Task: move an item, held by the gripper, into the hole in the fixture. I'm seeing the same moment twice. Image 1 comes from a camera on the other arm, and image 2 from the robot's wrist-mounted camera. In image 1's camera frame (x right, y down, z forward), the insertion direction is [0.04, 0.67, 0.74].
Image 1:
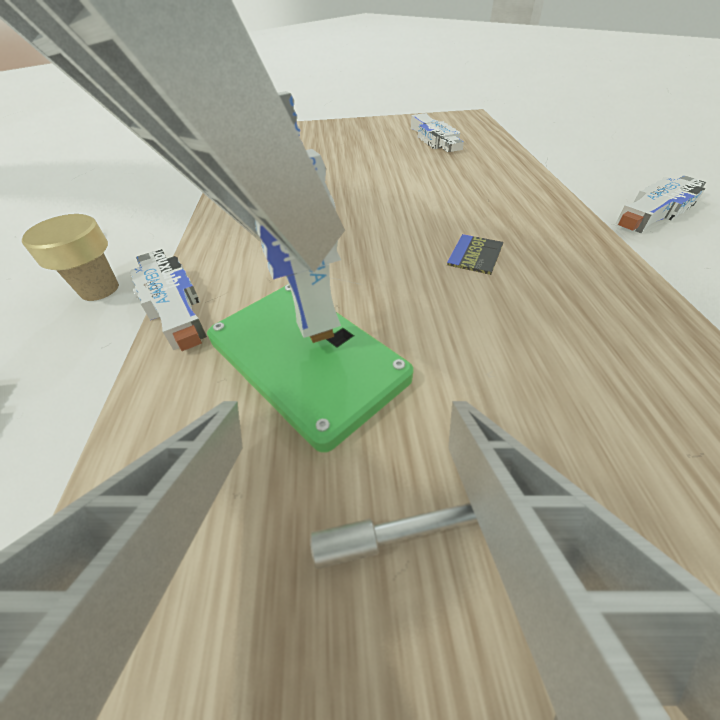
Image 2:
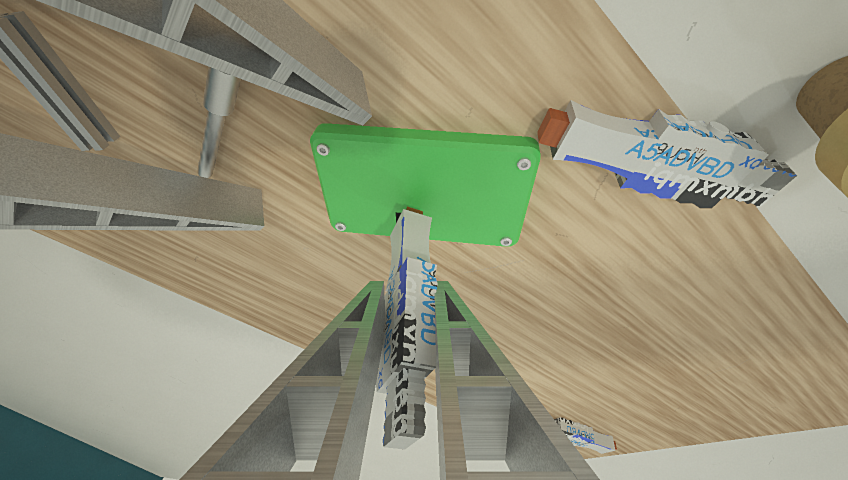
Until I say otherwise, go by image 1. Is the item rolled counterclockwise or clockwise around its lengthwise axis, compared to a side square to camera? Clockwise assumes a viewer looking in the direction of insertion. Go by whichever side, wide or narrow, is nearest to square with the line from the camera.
Counterclockwise
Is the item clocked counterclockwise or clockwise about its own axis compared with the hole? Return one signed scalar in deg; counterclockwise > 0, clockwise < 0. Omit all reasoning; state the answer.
-22
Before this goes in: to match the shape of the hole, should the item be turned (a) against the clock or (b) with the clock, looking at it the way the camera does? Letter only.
a
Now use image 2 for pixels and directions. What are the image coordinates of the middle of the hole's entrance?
[405, 222]
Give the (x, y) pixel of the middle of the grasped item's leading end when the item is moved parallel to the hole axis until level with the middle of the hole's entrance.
[412, 210]
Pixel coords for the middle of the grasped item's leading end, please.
[410, 216]
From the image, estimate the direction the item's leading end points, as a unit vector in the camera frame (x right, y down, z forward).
[0.00, -0.73, 0.68]
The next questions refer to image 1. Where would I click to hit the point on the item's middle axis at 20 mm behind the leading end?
[311, 294]
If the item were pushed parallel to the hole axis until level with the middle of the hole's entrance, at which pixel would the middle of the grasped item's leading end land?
[322, 342]
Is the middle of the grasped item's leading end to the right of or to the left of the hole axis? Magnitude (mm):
Left, 7.6 mm
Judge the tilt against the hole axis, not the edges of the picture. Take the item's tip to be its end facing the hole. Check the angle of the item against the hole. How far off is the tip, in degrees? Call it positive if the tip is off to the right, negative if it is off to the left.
+4°
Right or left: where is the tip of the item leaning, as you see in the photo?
right
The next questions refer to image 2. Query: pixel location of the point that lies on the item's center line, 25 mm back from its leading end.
[409, 265]
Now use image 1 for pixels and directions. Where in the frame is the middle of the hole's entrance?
[340, 337]
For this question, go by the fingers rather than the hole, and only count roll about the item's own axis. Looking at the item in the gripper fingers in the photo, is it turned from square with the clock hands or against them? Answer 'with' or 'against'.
with
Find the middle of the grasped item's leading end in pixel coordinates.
[321, 335]
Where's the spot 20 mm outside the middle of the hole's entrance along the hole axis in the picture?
[336, 299]
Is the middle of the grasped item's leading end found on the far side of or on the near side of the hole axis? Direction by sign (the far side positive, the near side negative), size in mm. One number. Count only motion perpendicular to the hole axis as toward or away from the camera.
-1.5
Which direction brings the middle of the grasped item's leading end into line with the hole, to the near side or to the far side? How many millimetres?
Far side, 1.5 mm
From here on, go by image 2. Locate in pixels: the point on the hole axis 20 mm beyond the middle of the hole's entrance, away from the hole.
[396, 257]
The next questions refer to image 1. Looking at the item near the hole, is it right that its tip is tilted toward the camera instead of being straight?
Yes
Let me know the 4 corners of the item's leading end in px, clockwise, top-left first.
[309, 334], [329, 328], [333, 336], [313, 343]
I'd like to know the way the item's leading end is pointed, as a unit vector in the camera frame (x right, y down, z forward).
[0.12, 0.74, 0.67]
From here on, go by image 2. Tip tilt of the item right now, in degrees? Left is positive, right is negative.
+7°
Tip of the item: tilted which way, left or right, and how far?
7° to the left
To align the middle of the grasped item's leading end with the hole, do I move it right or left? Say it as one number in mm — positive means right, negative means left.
-1.8
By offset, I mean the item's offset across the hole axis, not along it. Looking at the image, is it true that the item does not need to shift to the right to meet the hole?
Yes
